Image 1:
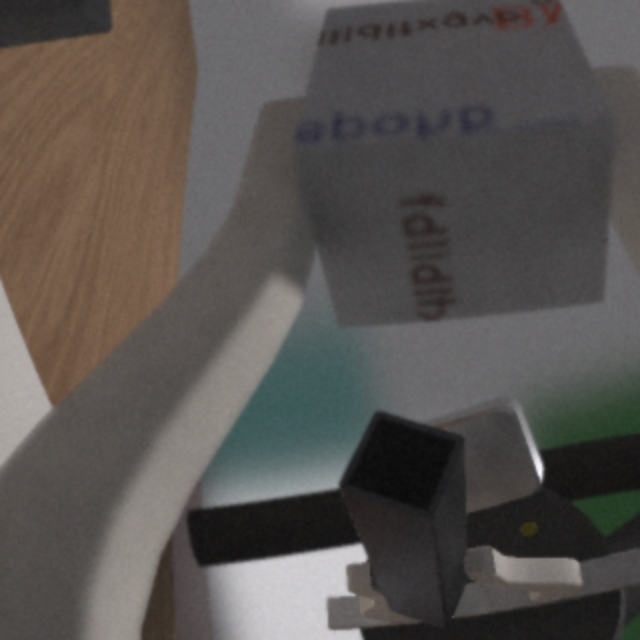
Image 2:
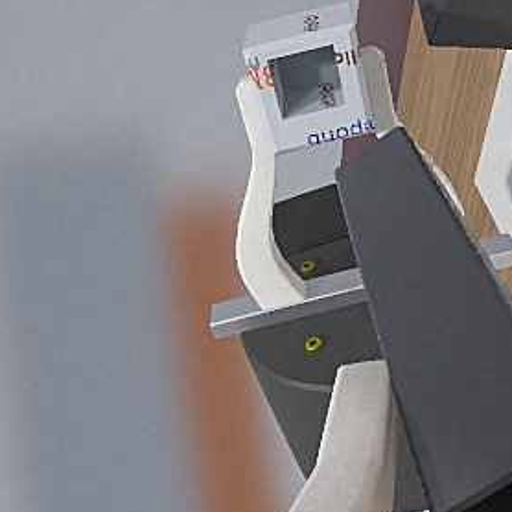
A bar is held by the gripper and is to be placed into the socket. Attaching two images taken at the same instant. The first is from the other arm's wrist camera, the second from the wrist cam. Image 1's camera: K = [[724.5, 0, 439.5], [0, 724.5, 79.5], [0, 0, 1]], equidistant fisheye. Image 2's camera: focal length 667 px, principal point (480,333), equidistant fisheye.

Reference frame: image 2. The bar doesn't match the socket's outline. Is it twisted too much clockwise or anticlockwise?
anticlockwise

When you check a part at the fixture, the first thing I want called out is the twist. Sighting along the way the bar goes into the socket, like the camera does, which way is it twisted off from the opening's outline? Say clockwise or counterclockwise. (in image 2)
counterclockwise
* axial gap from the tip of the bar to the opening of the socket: 41.6 mm
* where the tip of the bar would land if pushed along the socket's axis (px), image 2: (365,96)
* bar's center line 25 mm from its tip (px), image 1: (413,520)
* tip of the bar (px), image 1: (402,462)
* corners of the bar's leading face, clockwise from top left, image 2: (331,172), (400,123), (444,184), (378,230)
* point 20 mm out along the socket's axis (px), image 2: (309,115)

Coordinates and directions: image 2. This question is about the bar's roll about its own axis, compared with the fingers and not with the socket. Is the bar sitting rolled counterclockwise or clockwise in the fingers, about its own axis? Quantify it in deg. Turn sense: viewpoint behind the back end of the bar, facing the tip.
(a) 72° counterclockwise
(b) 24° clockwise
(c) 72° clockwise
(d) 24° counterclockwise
d

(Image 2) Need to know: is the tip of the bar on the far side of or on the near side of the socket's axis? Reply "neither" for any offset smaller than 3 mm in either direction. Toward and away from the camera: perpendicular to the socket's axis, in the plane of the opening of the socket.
far side

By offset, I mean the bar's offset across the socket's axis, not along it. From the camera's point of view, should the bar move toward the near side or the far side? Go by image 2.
Toward the near side.
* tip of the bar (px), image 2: (388,178)
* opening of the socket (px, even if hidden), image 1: (464,218)
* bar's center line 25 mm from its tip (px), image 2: (416,240)
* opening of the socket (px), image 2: (306,82)
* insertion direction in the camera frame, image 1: [-0.09, -0.87, -0.48]

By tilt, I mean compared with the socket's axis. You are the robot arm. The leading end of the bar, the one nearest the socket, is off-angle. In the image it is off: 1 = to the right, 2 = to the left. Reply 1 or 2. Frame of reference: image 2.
2
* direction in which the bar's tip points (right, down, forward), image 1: [-0.04, -0.82, -0.56]
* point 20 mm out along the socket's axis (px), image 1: (475,331)

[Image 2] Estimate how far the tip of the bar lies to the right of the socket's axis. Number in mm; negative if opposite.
12.9

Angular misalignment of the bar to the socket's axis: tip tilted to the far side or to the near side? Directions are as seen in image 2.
far side
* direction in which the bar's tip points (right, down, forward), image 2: [-0.28, -0.57, 0.77]
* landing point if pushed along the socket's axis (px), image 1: (353,267)

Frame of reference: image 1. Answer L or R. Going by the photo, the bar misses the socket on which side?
L

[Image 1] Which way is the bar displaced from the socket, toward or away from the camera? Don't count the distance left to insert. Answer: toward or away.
toward

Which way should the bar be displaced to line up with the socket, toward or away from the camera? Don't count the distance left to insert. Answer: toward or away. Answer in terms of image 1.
away
